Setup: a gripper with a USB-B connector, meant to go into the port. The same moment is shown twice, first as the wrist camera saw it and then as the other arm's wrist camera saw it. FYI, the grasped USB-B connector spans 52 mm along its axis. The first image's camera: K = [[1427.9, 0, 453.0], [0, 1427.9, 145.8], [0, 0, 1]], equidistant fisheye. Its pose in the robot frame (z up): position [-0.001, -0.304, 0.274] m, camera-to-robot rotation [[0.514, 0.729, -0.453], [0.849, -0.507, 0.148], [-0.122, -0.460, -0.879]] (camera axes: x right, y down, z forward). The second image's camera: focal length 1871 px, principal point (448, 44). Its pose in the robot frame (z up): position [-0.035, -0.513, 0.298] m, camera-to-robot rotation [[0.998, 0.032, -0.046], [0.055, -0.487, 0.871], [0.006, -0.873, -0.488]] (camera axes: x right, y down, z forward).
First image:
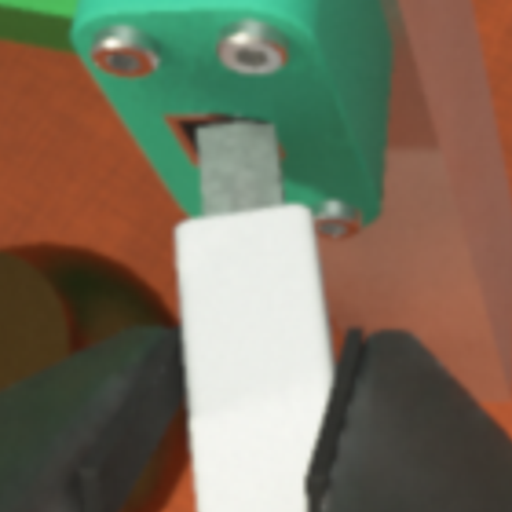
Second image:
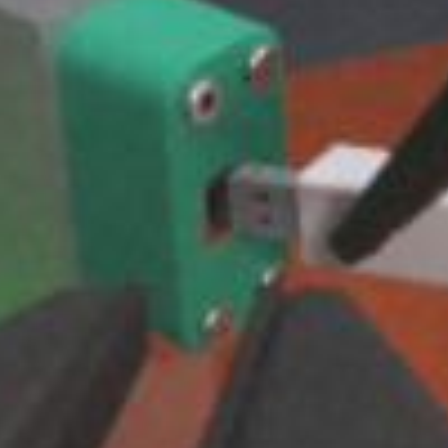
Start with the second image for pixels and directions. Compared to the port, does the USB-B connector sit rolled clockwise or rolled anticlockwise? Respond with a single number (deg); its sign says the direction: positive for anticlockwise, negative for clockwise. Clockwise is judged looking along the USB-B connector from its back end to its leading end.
-6.3

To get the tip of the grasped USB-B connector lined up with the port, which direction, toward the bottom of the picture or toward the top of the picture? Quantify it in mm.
2.0 mm down

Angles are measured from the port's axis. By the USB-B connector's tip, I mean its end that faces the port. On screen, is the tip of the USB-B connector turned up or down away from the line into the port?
down

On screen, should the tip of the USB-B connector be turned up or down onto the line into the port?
up

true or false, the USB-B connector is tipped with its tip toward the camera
true

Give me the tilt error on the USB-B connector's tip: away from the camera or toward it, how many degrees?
Toward the camera, 4.7°
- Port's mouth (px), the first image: (227, 140)
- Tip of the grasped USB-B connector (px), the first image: (240, 145)
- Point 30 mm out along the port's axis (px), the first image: (193, 431)
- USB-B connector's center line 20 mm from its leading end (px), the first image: (258, 322)
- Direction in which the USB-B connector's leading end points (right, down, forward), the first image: [-0.17, -0.80, 0.58]
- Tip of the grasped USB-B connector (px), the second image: (242, 193)
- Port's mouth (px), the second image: (226, 202)
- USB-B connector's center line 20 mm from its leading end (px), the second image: (372, 211)
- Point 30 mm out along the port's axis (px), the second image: (398, 282)
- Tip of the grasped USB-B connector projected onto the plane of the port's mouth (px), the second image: (235, 190)
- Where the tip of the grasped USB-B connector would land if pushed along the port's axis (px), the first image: (241, 134)
